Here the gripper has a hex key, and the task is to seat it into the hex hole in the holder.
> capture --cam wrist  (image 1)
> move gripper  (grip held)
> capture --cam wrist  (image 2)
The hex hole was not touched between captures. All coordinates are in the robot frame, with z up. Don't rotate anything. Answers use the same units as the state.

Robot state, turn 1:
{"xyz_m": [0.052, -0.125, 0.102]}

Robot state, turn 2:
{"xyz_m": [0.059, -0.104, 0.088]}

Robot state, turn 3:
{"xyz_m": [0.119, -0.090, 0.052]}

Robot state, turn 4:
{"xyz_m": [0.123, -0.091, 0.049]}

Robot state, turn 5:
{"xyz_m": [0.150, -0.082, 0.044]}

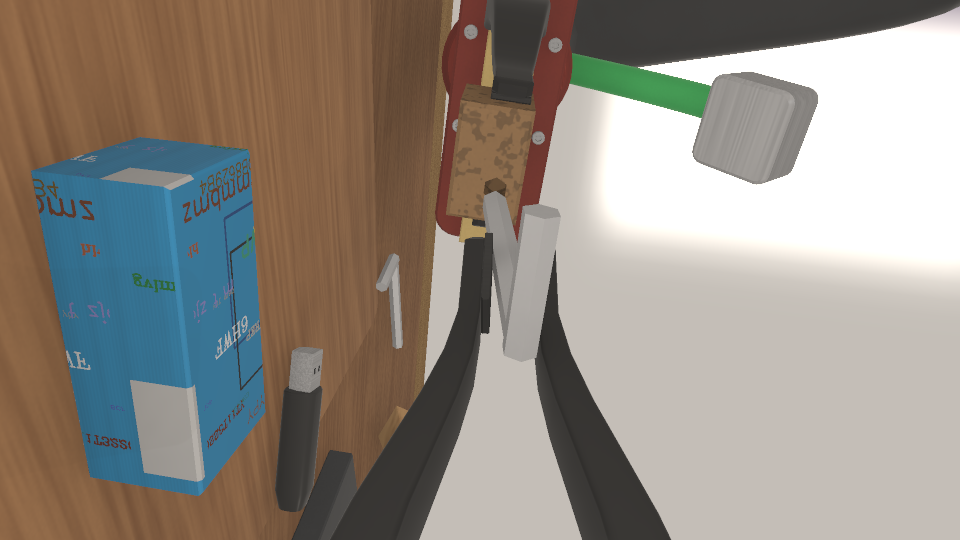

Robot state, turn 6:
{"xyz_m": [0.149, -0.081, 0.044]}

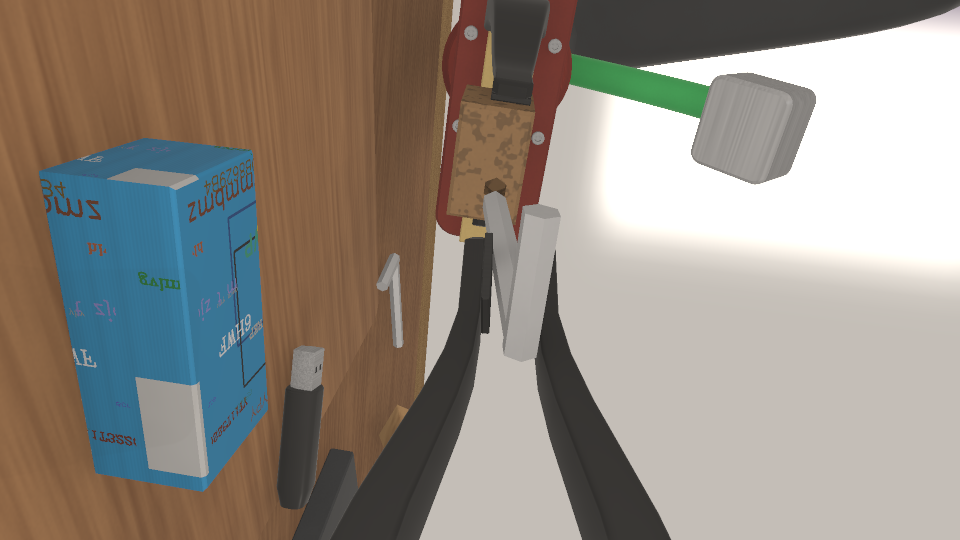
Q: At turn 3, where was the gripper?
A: [0.119, -0.090, 0.052]
